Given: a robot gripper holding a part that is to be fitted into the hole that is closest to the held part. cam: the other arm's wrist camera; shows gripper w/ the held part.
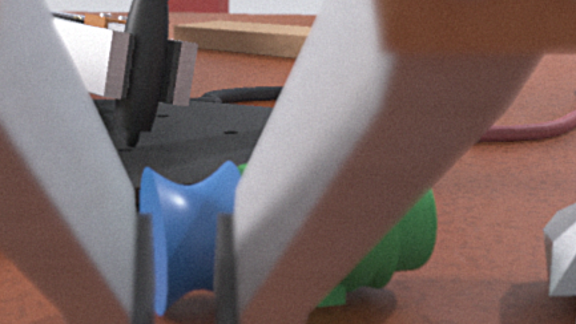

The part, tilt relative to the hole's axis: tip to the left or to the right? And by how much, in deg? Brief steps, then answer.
Tip at (130, 146)
30 mm back along its center line: (144, 49)
If it were straight, that would be at (126, 48)
The difference has a component of 18.2 px to the right
At about 3.27 px/mm, that's 18.2 / 3.27 = 5.6 mm
Its top leans asin(5.6 / 30) = 11° that way, so its tip points to the left
So: left, 11°

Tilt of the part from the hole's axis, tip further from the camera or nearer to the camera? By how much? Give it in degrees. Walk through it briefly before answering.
If it were straight, the part would be seen about 78° from end-on
It's seen about 83° from end-on
Its top leans 83 - 78 = 5° further from the camera, so its tip points nearer to the camera
So: nearer, 5°
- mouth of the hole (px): (126, 150)
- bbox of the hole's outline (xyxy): [118, 148, 135, 151]
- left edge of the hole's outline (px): (118, 150)
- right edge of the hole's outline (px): (135, 149)
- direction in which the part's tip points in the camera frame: [-0.16, 0.94, 0.30]
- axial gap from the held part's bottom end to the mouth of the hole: 0.4 mm
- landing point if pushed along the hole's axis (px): (130, 148)
